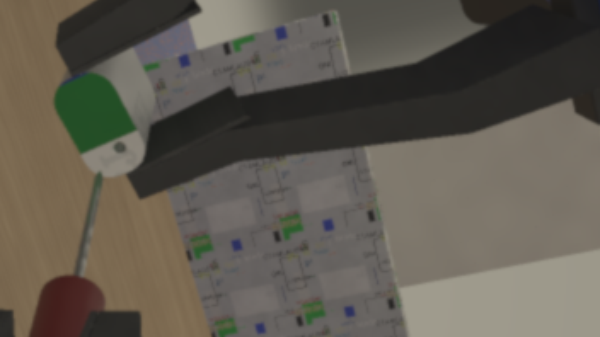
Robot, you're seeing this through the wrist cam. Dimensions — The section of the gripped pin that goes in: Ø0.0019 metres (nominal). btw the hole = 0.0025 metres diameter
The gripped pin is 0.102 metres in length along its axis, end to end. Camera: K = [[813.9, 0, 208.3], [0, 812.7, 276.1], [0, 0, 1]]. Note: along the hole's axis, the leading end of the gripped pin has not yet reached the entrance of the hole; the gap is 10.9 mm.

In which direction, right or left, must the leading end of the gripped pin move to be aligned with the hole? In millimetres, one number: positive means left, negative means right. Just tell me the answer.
-2.5

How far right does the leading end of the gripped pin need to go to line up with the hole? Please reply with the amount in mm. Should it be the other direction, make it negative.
2.5

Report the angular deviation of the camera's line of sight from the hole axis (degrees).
24 deg

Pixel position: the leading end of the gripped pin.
[100, 171]

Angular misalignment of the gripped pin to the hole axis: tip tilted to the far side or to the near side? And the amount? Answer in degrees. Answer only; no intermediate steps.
near side, 5 deg

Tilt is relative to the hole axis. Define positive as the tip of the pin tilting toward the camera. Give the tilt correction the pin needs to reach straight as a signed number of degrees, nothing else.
-5

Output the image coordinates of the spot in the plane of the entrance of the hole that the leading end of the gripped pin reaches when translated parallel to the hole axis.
[106, 149]

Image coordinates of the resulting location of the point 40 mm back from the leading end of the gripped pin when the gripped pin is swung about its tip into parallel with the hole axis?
[68, 278]

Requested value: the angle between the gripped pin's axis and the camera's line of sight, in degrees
31 deg

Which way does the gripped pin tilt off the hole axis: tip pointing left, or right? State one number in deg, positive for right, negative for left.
-2

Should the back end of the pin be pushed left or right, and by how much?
Left, 2°

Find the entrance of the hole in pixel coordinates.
[119, 148]

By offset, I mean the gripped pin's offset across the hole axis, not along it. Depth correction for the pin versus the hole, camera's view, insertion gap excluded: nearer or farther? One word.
nearer

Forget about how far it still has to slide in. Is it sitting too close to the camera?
No
